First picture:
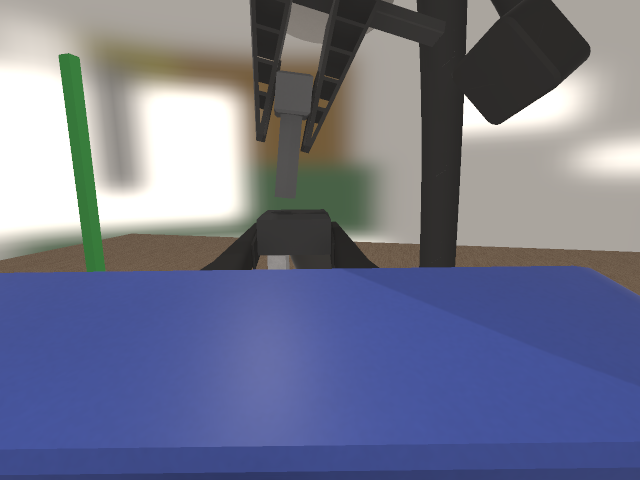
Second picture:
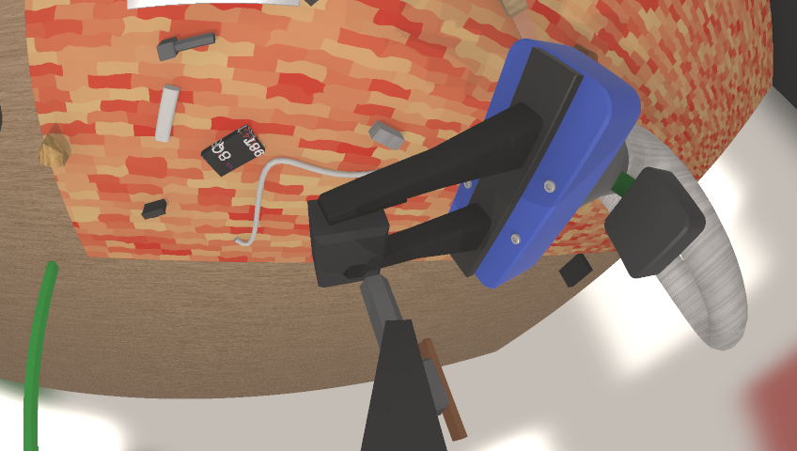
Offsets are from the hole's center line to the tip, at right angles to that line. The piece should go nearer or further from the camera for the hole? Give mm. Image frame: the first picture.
Further, 4 mm.

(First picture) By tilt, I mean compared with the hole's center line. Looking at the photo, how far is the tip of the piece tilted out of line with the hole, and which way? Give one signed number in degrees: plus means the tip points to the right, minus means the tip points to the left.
-6°

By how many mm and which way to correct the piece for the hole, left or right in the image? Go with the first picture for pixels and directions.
2 mm left
